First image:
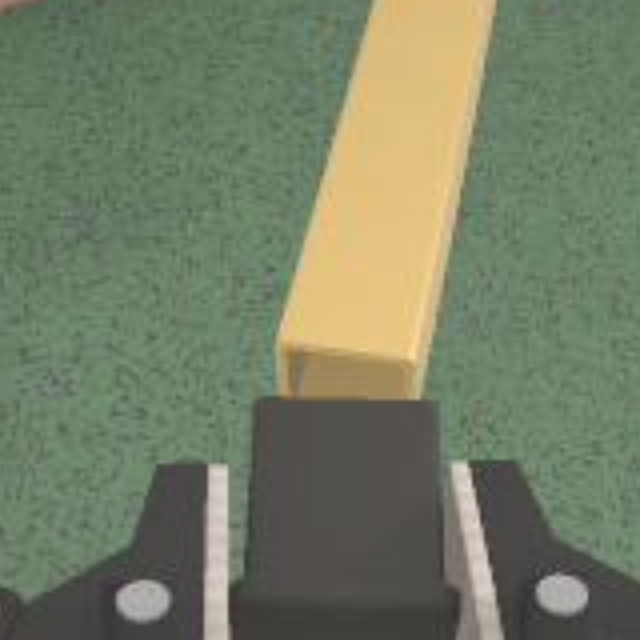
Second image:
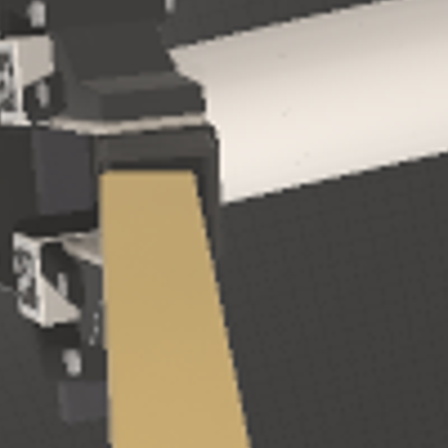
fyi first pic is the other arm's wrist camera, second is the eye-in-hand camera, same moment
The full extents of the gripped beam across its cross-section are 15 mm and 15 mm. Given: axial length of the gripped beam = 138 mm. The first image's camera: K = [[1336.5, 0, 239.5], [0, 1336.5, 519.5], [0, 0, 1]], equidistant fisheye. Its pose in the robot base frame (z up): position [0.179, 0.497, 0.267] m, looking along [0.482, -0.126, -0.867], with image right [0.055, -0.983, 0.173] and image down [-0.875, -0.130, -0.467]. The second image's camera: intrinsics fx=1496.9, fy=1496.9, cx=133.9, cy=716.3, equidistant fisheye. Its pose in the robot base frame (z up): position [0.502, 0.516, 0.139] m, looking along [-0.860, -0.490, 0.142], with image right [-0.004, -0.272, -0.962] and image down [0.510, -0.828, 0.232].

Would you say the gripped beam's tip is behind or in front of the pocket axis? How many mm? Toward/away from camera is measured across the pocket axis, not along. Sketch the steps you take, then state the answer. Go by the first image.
Tip at (345, 392), pocket at (343, 450)
Gap along the axis ≈ 5.7 mm
Pushed straight in, it lands at (345, 435)
Its miss has a component of 14.4 px toward the viewer
Scale that way ≈ 5.19 px/mm
Offset = 14.4 / 5.19 = 2.8 mm
Final answer: 2.8 mm in front
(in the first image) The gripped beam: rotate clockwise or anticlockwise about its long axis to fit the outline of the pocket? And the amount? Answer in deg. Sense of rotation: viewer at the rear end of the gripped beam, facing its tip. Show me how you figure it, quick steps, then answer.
Across its tip, its midline runs from (277, 382) to (413, 402)
Matched to the pocket, that would run from (277, 380) to (413, 404)
So it's rolled about 3° clockwise
Final answer: 3° anticlockwise
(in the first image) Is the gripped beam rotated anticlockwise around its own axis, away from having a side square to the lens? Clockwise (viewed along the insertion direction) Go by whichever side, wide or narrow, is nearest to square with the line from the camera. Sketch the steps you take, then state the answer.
Across its tip, its midline runs from (277, 382) to (413, 402)
Square to the camera, that would run from (278, 376) to (412, 409)
So it's rolled about 9° clockwise
Final answer: No
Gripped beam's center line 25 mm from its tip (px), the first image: (384, 228)
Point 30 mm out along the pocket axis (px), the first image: (345, 243)
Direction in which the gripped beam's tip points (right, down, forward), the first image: [-0.23, 0.84, -0.49]
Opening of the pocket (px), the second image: (163, 207)
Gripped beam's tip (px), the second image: (147, 215)
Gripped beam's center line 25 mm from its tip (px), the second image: (155, 277)
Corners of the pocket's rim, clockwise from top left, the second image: (109, 162), (210, 155), (215, 252), (116, 258)
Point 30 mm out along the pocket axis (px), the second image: (171, 245)
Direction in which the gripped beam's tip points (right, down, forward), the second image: [-0.04, -0.66, 0.75]
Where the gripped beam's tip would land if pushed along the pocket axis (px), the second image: (146, 208)
